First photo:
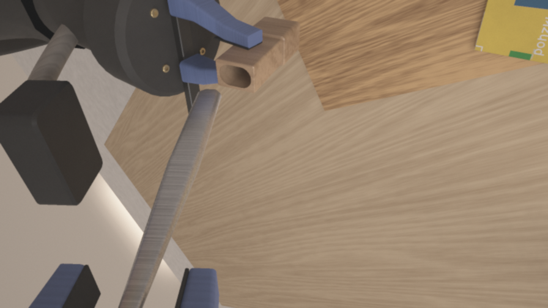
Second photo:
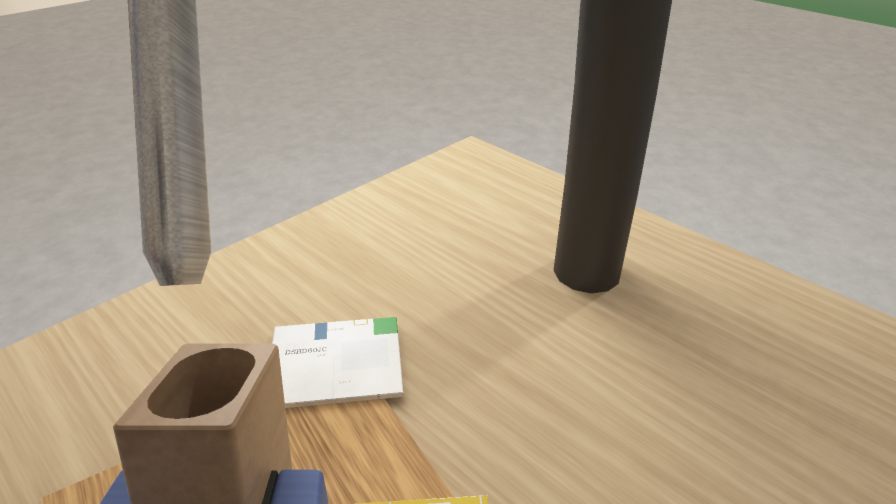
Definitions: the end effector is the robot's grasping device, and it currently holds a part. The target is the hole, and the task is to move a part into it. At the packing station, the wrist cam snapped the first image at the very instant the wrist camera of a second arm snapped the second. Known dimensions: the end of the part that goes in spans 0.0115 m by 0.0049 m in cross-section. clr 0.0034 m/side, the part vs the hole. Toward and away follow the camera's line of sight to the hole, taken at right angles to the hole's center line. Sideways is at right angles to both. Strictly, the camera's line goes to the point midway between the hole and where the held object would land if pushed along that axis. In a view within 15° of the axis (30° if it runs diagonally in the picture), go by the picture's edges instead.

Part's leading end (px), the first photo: (210, 91)
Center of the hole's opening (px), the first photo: (235, 76)
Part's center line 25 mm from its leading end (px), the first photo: (201, 118)
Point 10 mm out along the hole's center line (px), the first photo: (225, 85)
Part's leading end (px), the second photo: (181, 284)
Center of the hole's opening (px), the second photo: (204, 379)
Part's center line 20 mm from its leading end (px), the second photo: (171, 122)
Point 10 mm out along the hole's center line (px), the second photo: (193, 314)
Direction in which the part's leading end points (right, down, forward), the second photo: [0.07, 1.00, -0.02]
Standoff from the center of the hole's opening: 16.2 mm
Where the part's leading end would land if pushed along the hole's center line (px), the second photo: (200, 398)
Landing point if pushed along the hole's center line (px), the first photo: (227, 77)

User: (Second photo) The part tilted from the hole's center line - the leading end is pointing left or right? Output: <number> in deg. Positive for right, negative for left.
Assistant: -6

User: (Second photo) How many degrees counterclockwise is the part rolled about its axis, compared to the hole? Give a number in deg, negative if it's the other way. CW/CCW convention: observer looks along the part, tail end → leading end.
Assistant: 0

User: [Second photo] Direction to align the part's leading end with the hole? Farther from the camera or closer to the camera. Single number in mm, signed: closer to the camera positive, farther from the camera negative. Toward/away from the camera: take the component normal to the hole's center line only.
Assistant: -4.7

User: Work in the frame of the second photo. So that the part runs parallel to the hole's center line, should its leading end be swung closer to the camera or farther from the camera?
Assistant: Farther

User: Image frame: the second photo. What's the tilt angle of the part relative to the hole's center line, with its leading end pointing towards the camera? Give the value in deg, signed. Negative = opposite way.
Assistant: 21

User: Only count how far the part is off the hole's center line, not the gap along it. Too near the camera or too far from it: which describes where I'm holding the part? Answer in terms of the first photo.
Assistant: Too far from it.

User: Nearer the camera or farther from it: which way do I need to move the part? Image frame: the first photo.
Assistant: Nearer the camera.
